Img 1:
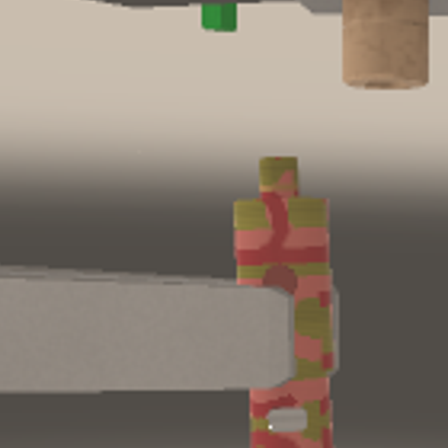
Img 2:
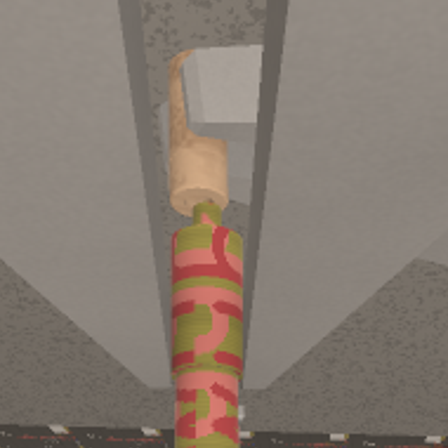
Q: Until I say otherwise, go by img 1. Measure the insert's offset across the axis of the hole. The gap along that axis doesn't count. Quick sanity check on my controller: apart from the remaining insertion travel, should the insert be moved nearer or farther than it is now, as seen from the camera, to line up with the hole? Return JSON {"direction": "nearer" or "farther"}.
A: {"direction": "nearer"}
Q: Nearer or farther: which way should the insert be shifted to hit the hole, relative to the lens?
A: Nearer
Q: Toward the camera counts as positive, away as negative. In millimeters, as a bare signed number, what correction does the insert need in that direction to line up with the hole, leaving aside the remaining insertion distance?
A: 4
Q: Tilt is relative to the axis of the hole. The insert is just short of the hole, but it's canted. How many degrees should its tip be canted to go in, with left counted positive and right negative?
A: -2°
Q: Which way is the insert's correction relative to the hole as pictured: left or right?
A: Right
